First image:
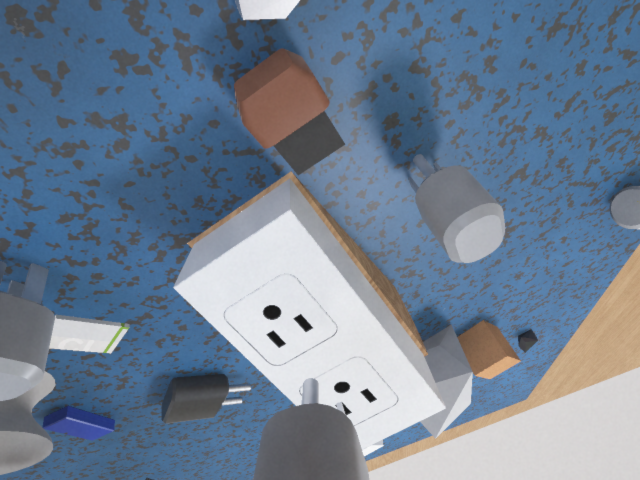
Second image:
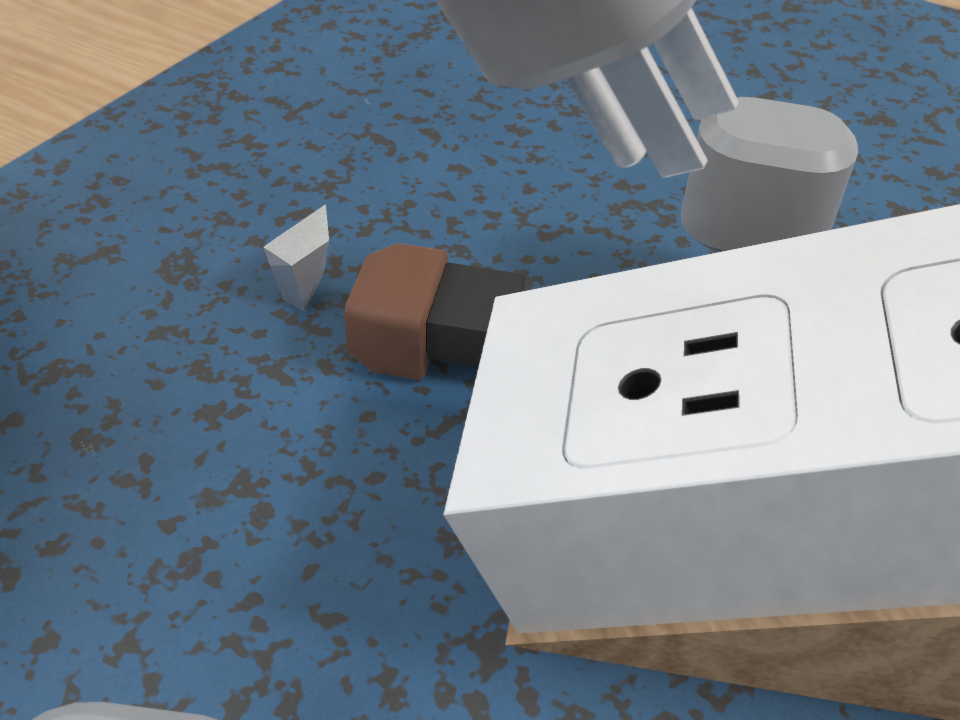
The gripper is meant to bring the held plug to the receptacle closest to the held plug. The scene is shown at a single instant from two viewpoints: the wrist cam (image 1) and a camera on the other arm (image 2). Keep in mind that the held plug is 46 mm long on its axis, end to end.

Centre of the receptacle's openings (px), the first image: [281, 322]
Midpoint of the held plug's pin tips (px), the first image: [316, 400]
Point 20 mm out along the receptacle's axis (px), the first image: [280, 362]
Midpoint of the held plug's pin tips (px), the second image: [668, 149]
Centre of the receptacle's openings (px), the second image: [676, 377]
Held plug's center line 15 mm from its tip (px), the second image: [617, 56]
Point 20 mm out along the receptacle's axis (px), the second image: [641, 278]
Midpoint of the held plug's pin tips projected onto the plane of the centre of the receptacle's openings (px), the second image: [725, 333]
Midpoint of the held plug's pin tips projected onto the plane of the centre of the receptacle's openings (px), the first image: [310, 324]
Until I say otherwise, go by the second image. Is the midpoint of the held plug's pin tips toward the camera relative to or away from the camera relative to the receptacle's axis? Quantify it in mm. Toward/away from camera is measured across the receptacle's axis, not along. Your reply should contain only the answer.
Away, 6.3 mm
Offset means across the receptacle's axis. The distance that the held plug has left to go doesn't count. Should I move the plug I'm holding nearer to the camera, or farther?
I should move it nearer.
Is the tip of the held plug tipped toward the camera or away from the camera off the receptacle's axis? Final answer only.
Toward
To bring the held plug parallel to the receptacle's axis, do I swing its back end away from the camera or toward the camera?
Toward
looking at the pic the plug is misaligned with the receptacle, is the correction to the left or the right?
to the left
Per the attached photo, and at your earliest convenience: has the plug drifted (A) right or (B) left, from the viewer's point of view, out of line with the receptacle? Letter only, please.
A
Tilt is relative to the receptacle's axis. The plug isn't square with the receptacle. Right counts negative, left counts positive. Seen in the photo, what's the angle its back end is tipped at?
10°
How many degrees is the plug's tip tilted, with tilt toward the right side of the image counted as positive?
10°
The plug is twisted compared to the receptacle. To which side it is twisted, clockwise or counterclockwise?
Clockwise
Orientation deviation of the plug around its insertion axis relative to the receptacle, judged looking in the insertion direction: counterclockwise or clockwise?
clockwise
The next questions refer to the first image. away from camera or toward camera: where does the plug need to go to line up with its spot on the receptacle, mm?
toward camera, 1.5 mm
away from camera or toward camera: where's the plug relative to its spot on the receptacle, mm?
away from camera, 1.5 mm
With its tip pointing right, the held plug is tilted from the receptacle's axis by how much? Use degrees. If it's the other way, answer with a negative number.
4
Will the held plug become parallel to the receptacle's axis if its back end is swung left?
No
